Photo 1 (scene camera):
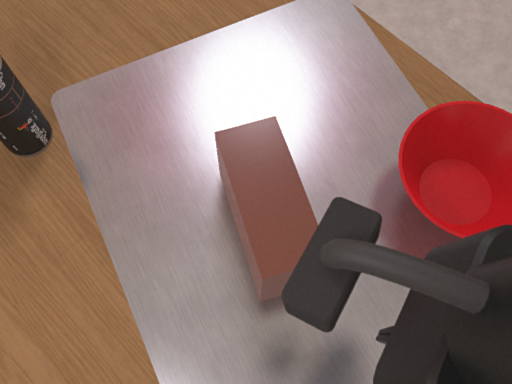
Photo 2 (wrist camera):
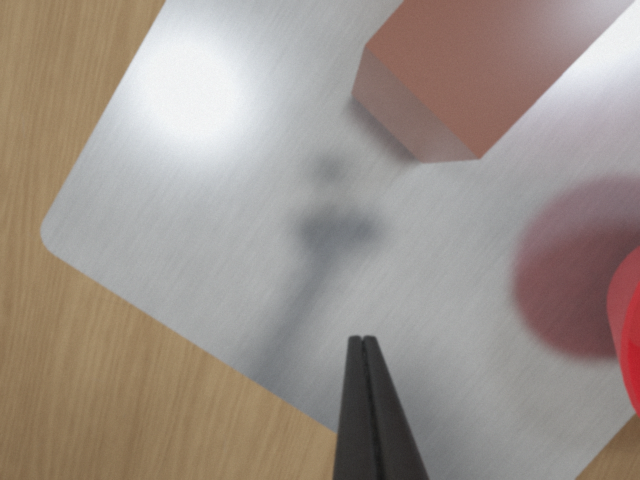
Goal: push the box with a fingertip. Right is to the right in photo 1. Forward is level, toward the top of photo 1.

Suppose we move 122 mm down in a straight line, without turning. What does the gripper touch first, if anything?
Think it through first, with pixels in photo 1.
Path of the gripper's tip: (379, 336) to (349, 353)
Height above the table: 137 mm to 14 mm
Nothing is in the way.
Answer: Nothing
